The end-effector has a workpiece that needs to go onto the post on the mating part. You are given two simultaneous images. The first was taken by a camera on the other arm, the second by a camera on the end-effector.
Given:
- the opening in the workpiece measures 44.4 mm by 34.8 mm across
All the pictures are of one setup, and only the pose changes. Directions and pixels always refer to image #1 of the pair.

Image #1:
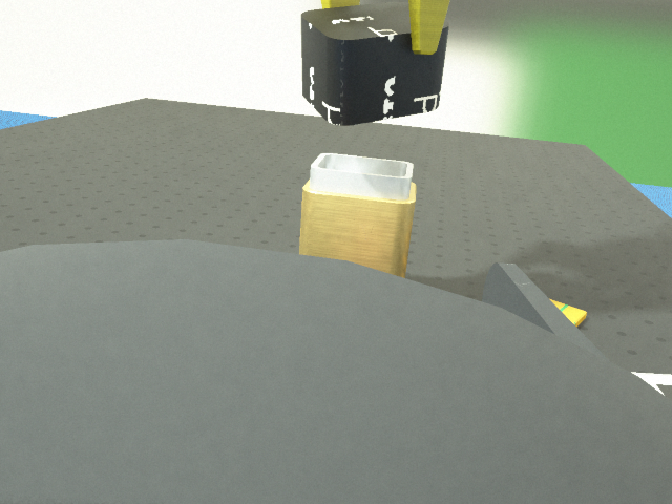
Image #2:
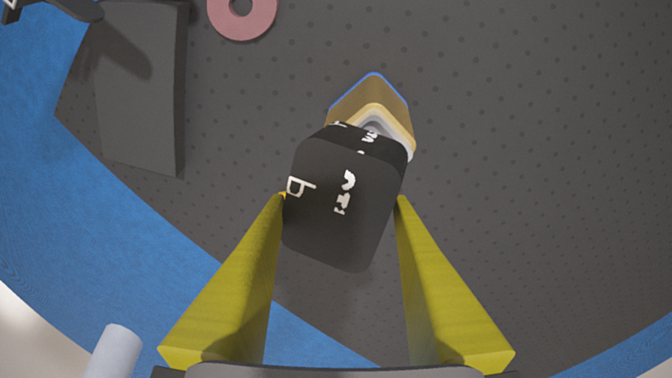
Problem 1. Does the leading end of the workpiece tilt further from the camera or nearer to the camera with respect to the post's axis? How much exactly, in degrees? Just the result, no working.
Further, 16.0°

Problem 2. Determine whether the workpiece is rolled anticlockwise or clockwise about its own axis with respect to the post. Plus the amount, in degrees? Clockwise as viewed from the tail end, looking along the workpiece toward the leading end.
Anticlockwise, 32.1°

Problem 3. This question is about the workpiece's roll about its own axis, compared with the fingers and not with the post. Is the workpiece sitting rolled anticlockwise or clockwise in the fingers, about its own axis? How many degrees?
Clockwise, 15.4°

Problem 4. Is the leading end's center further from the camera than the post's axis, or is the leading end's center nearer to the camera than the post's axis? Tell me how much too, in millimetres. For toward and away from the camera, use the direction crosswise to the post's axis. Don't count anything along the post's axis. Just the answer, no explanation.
Nearer, 6.2 mm

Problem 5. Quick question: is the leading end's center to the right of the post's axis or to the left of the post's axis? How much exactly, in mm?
Left, 0.2 mm

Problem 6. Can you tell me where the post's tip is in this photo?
[363, 165]

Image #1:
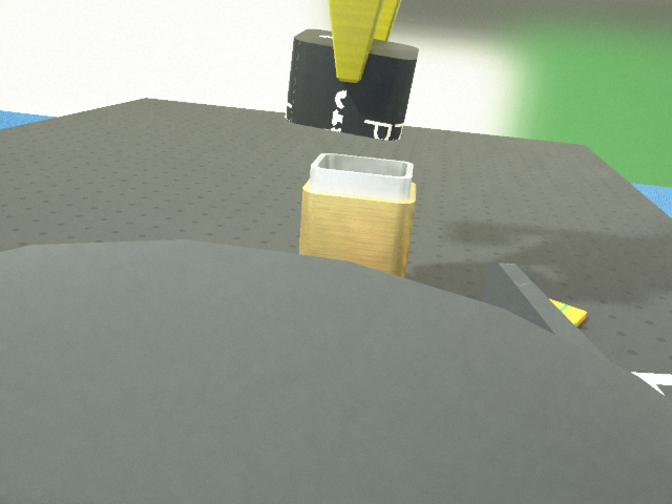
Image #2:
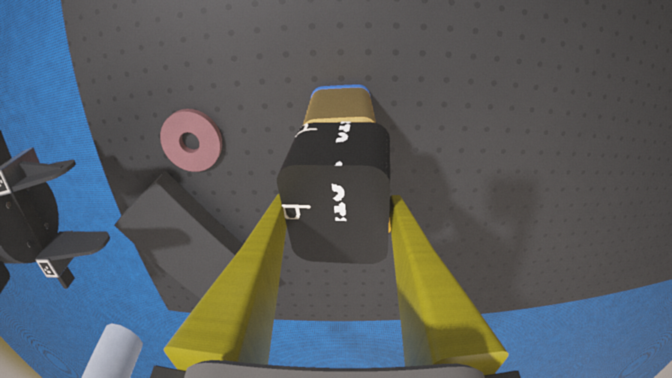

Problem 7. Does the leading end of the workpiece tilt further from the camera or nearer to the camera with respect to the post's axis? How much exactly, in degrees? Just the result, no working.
Further, 6.7°

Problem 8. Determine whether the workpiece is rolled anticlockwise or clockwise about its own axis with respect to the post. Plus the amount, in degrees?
Anticlockwise, 0.3°

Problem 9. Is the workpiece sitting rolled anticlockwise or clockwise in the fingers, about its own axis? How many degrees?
Anticlockwise, 4.3°

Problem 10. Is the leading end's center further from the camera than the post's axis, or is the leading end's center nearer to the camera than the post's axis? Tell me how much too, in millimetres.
Further, 3.6 mm

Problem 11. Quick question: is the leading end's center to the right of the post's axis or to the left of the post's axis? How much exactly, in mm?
Left, 9.1 mm

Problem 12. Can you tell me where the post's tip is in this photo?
[363, 165]

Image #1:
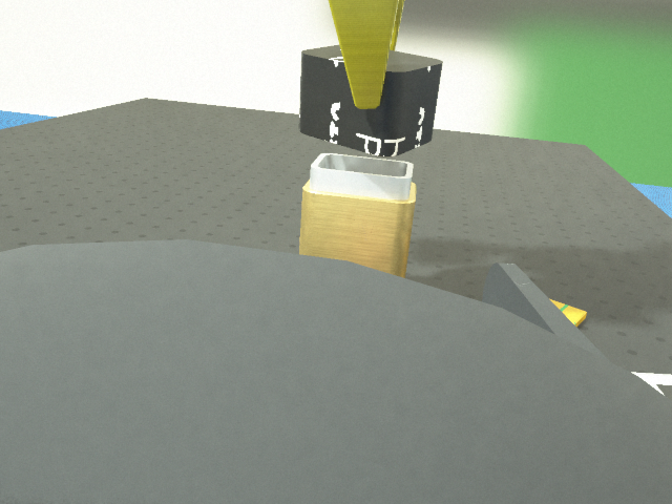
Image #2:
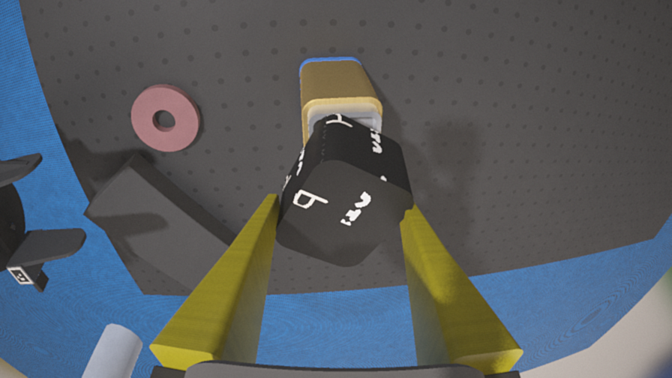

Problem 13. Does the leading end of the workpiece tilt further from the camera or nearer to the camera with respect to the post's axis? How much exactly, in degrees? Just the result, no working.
Further, 7.1°

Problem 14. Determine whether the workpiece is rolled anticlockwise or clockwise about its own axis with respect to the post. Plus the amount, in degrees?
Clockwise, 28.7°

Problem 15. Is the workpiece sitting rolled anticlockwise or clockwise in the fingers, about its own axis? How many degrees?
Clockwise, 28.7°

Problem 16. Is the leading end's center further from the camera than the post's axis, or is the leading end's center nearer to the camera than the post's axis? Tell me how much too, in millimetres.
Nearer, 3.4 mm

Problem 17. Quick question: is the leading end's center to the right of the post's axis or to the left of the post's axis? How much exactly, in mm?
Left, 0.6 mm

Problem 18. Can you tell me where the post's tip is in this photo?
[363, 165]

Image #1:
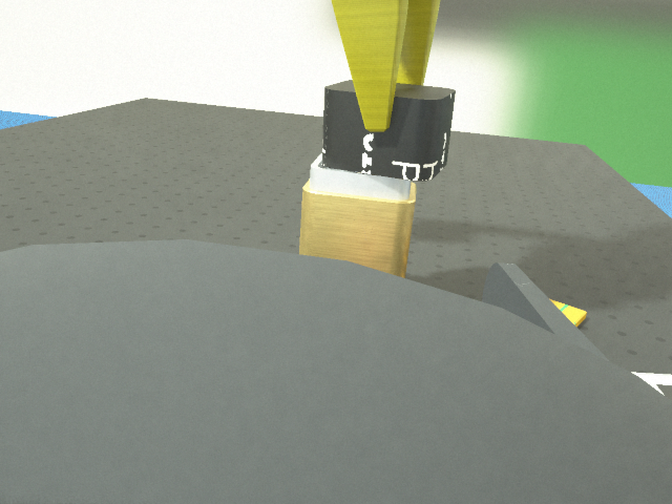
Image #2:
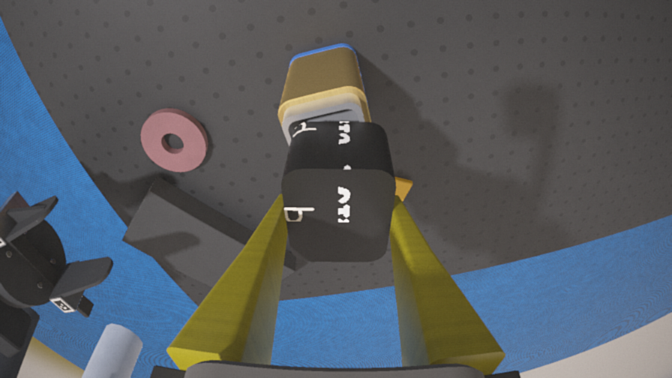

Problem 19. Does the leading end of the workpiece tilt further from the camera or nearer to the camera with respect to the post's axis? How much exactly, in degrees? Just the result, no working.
Further, 2.1°

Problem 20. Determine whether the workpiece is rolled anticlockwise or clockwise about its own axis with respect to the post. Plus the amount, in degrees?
Clockwise, 13.8°

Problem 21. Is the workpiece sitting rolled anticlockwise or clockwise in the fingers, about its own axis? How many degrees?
0.0°

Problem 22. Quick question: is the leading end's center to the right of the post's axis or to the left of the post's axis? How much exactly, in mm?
Right, 9.3 mm

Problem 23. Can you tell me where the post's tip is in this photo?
[363, 165]

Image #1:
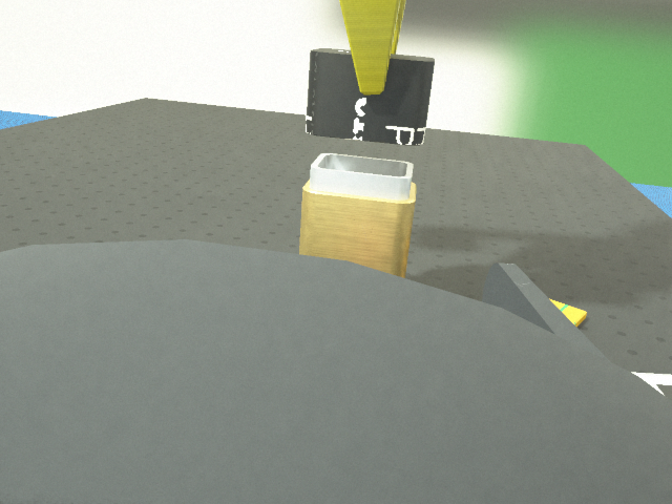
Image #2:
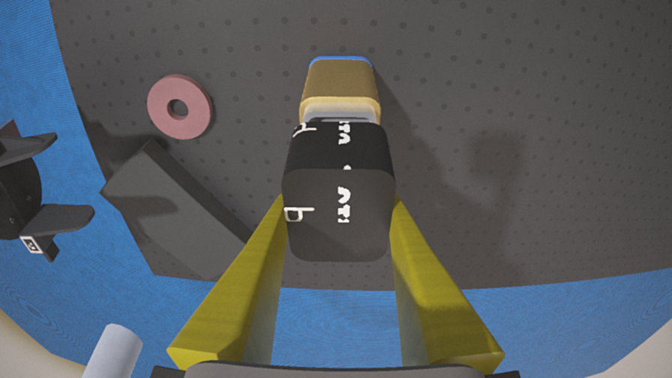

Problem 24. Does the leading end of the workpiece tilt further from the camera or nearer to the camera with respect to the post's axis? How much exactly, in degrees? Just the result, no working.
0.0°

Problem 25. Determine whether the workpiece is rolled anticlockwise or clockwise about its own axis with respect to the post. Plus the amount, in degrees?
0.0°

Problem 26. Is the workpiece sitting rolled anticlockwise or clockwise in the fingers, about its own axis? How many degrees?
0.0°

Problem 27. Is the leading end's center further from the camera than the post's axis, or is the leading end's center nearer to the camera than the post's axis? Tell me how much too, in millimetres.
0.0 mm

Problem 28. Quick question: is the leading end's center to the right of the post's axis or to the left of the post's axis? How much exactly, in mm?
0.0 mm

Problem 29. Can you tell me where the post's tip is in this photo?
[363, 165]
